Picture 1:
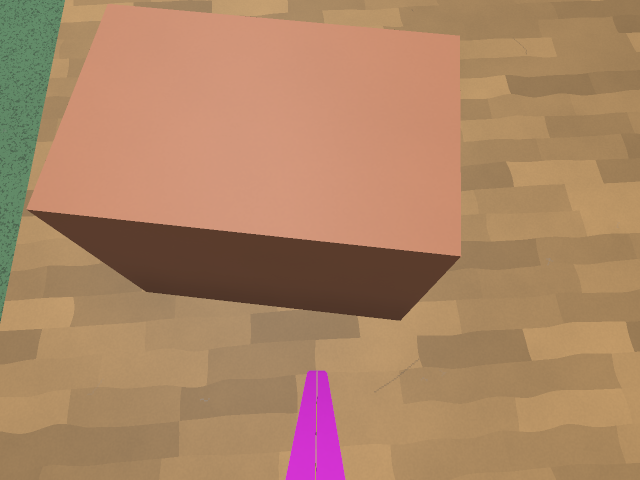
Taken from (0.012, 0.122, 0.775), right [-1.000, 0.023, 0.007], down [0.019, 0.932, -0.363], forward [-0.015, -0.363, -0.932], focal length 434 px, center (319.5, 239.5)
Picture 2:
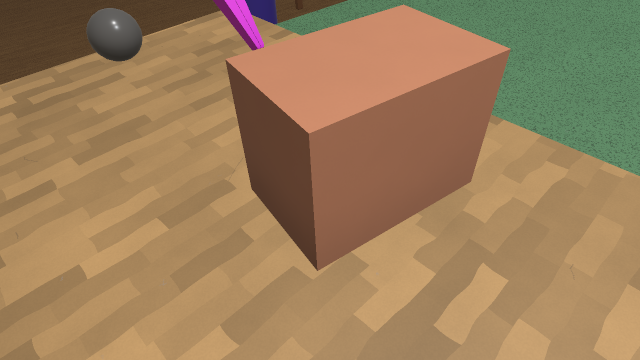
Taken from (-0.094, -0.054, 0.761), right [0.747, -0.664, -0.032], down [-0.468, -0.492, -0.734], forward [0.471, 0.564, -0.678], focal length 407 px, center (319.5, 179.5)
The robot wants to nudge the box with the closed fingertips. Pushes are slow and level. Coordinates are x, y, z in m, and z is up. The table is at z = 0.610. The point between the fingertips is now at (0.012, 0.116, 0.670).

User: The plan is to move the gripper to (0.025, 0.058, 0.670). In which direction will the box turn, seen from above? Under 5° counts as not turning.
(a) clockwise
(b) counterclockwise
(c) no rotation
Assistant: c

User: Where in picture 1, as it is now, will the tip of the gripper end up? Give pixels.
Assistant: (264, 162)
